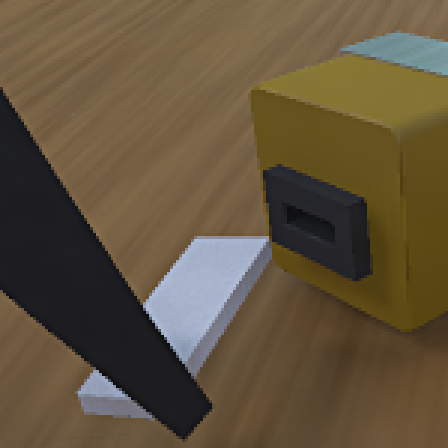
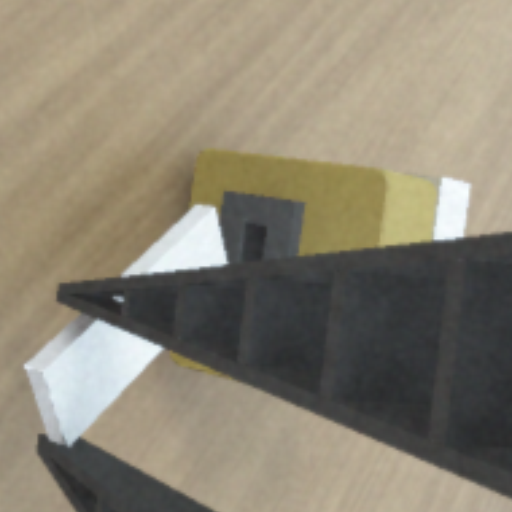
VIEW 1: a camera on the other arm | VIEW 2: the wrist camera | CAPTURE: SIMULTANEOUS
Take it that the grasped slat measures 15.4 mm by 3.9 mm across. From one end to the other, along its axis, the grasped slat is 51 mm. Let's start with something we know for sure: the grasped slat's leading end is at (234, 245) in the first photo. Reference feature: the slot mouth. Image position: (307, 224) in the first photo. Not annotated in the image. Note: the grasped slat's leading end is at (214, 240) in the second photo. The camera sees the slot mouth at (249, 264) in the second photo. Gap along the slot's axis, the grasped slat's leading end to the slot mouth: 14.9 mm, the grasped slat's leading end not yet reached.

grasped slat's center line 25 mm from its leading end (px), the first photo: (183, 316)
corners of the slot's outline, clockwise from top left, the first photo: (282, 204), (331, 225), (334, 246), (284, 224)
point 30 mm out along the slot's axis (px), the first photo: (180, 282)
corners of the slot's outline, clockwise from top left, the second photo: (244, 222), (264, 225), (253, 306), (233, 301)
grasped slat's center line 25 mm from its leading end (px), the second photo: (138, 316)
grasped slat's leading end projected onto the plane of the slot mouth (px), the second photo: (252, 243)
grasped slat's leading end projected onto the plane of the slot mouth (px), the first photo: (294, 219)

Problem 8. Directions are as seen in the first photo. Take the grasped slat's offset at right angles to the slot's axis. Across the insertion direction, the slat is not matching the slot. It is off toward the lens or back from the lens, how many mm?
Back from the lens, 4 mm.

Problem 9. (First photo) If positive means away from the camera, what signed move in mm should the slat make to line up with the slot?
-4 mm

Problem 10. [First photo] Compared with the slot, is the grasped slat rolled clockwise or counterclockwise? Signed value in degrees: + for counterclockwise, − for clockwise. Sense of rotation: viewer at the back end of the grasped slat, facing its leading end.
1

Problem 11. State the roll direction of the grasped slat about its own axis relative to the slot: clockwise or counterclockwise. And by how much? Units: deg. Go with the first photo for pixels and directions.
counterclockwise, 1°

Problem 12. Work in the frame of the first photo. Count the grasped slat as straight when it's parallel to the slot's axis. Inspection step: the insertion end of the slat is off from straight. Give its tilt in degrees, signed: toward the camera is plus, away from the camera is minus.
-30°

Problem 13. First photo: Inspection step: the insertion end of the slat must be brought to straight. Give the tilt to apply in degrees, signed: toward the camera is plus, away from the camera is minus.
30°

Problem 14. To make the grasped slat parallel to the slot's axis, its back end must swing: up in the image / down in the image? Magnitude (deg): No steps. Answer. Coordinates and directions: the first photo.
up, 18°

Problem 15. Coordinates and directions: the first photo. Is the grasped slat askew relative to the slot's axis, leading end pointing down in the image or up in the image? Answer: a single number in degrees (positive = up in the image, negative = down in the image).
18

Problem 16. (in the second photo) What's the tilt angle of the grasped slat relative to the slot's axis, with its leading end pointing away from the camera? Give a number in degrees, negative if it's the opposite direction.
-7

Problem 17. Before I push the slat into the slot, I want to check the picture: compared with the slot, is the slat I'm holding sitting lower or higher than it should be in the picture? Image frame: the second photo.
higher

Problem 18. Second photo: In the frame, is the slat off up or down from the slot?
up
